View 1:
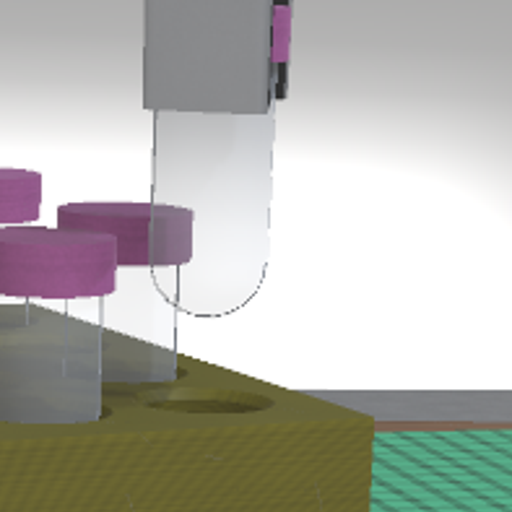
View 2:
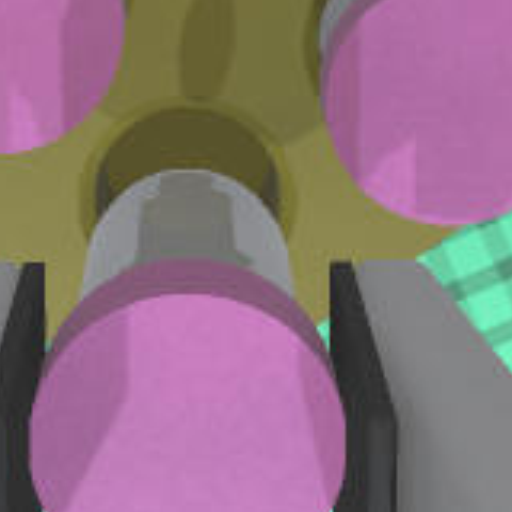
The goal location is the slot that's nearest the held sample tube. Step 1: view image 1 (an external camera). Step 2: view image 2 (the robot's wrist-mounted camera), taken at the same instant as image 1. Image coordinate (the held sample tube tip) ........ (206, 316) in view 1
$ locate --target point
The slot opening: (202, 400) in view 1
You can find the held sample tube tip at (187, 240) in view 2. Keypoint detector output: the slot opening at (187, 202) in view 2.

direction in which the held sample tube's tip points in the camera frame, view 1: [-0.03, 0.97, 0.24]
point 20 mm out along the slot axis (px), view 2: (187, 251)
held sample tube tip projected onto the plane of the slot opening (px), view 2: (187, 202)
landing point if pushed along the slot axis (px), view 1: (202, 400)
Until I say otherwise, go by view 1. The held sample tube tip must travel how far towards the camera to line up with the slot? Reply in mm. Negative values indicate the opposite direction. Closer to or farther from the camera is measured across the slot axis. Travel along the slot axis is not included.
0
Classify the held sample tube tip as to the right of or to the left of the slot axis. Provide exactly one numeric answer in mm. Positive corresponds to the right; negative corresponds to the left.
0
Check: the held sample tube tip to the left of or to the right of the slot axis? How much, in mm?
0 mm
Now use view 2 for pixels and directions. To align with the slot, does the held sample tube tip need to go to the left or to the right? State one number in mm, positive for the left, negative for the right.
0
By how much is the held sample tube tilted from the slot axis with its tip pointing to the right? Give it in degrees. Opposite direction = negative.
0
